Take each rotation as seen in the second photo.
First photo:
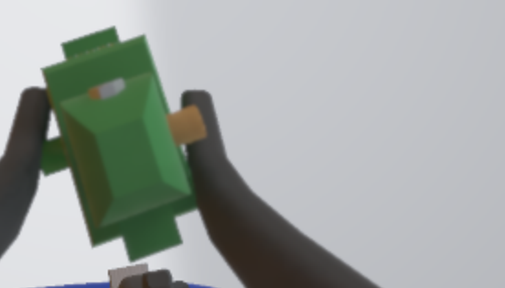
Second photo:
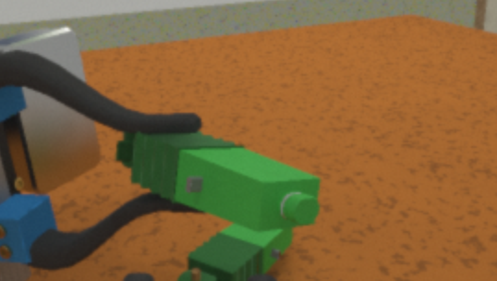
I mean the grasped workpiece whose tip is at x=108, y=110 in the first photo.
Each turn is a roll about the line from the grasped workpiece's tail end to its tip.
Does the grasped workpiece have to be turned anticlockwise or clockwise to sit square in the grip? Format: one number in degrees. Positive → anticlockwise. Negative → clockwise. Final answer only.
18.9
